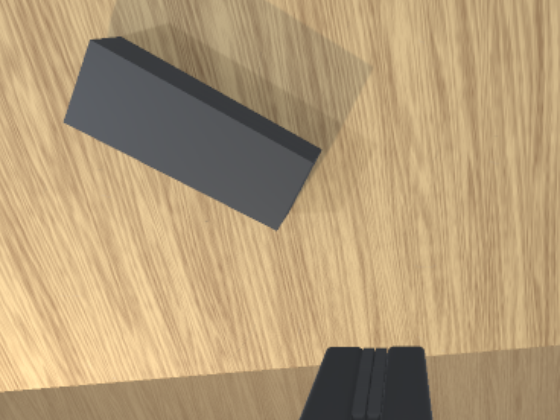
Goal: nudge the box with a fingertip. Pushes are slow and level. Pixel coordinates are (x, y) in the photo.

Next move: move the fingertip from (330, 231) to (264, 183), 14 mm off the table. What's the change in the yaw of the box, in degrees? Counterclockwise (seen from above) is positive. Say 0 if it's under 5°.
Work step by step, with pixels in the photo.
In the photo, it goes mostly left.
The center of mass is at (201, 136).
The push's line passes through the center of mass.
Pushing left, through the center of mass, slides it with almost no turn.
Answer: 0
